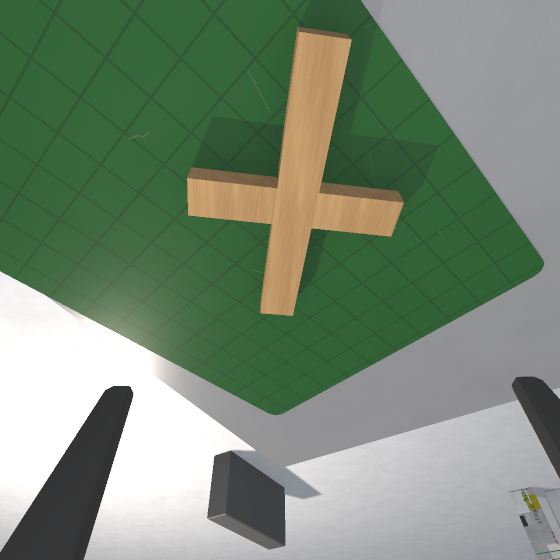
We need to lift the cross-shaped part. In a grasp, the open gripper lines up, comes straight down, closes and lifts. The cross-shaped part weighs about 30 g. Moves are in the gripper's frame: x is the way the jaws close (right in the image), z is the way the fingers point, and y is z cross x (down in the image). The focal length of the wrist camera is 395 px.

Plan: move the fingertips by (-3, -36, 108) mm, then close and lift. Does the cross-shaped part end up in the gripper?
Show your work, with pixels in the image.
Open fingertips: (173, 118) and (418, 111)
Their height above the table: 5 mm
Way in: clear.
The fingers overlap it by 6 mm from their tips.
Width at the pads: 19 mm
Once gripped, the pads press on it about 5° from head-on.
Weight: about 30 g
Center of mass: (294, 203), 42 mm horizontally from the middle of where it's gripped
The pads can hold that.
Answer: Yes
